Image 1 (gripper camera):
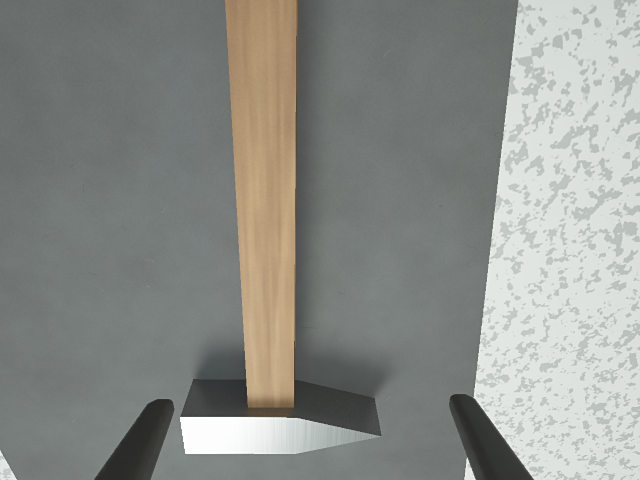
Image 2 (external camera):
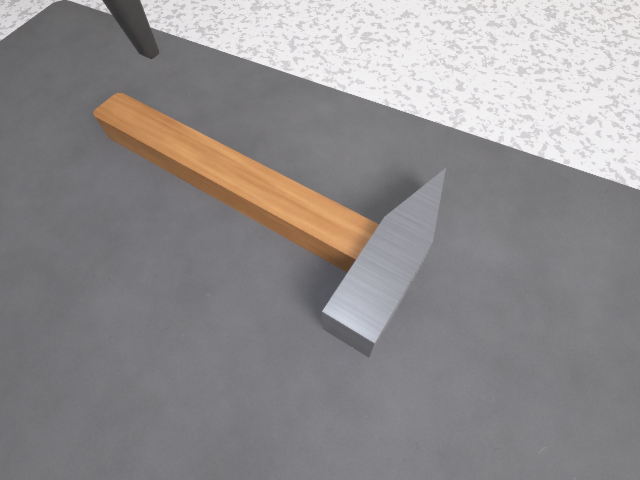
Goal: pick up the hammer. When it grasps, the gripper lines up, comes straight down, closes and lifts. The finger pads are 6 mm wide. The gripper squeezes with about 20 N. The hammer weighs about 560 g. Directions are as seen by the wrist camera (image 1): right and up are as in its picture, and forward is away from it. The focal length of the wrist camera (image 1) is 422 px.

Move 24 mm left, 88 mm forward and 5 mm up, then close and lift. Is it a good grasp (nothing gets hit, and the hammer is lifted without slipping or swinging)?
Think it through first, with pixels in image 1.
Open fingertips: [187, 322] and [341, 320]
Their height above the table: 26 mm
Way in: clear.
Between the pads: nothing. They close 5 mm short of it.
Answer: No.
